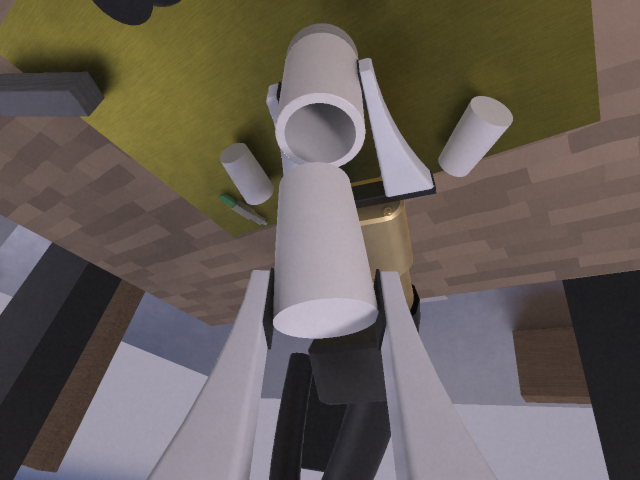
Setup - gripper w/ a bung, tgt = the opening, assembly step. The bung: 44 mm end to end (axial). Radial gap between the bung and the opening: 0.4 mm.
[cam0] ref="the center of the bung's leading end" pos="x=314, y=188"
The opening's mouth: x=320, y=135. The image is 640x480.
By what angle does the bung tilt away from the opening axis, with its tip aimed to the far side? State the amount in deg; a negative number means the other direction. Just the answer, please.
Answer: -4
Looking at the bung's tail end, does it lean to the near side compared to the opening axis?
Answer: No
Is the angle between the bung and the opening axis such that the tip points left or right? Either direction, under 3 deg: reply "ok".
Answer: Left
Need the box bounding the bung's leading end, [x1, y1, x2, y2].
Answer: [279, 162, 350, 210]
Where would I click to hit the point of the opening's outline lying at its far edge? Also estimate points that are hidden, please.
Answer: x=319, y=163
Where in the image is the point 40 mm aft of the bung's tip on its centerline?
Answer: x=324, y=304
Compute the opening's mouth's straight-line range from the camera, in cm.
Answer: 13.8 cm
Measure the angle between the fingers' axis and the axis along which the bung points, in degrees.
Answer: 14 deg
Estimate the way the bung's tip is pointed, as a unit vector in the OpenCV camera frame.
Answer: [-0.08, -0.84, 0.54]
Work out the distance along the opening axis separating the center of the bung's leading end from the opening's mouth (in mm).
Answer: 28 mm
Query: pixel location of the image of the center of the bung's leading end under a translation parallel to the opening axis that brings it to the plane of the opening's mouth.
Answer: x=316, y=135
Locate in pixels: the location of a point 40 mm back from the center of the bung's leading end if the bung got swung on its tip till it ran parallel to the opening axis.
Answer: x=310, y=299
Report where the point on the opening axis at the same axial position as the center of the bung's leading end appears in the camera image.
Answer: x=318, y=188
